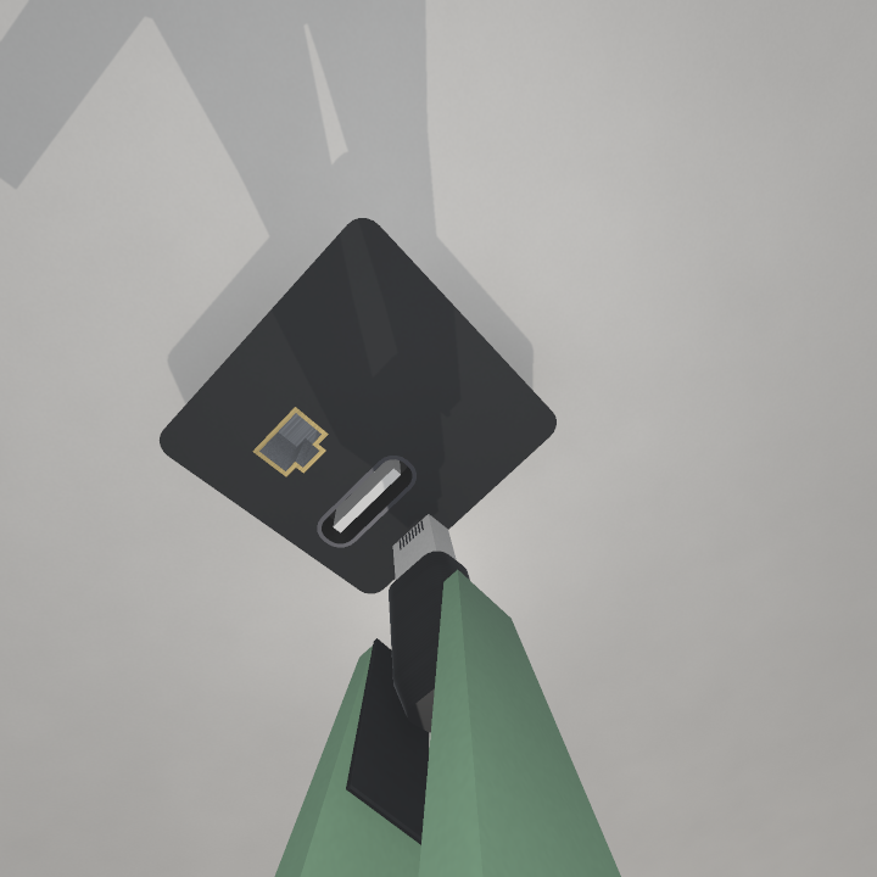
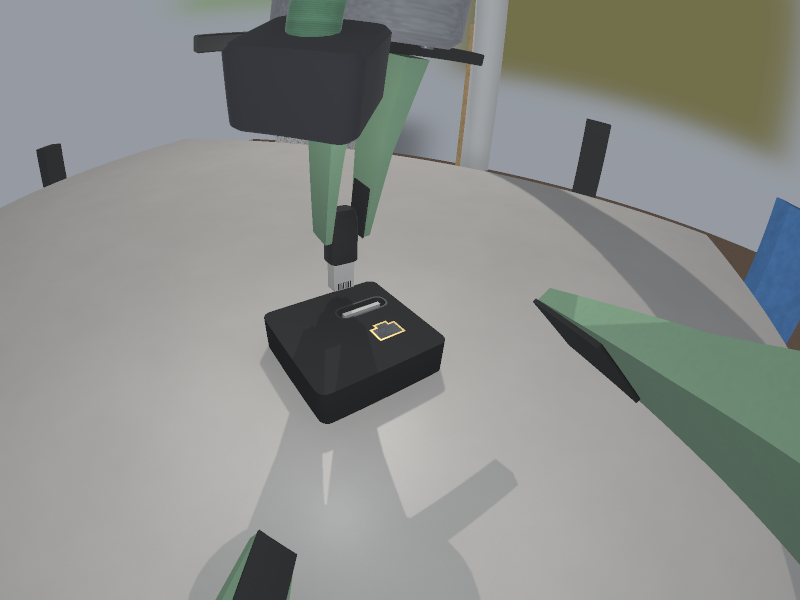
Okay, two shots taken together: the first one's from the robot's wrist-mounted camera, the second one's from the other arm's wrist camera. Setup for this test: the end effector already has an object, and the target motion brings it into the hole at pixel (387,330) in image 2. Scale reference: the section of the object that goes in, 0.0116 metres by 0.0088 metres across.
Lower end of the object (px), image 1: [420, 537]
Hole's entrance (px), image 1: [290, 442]
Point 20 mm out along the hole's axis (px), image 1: [270, 482]
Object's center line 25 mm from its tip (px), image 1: [434, 620]
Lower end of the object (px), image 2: [341, 286]
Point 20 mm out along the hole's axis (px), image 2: [389, 294]
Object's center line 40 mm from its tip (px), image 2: [340, 211]
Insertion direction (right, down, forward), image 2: [-0.07, 0.84, 0.54]
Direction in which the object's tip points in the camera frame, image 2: [-0.06, 0.87, 0.49]
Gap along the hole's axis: 6.7 mm
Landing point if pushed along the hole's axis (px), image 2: [341, 297]
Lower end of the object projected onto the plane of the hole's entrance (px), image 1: [418, 521]
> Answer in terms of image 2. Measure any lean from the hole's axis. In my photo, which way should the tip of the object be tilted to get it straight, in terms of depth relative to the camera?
Away from the camera
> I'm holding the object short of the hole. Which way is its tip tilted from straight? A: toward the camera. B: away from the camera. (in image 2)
A
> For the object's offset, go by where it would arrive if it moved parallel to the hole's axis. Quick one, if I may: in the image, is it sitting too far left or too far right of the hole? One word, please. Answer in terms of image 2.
left
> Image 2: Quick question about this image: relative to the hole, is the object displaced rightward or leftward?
It's displaced leftward.
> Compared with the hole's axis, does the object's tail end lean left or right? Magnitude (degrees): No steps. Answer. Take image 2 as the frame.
0°
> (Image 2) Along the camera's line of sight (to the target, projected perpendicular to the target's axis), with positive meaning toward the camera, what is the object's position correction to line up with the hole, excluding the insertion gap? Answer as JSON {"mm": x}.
{"mm": 27.4}
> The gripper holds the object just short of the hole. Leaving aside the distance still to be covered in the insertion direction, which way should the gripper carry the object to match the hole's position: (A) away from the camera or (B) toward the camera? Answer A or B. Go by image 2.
B
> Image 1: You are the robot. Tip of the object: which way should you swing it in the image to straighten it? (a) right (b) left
a
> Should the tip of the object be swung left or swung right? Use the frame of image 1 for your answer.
It should be swung right.
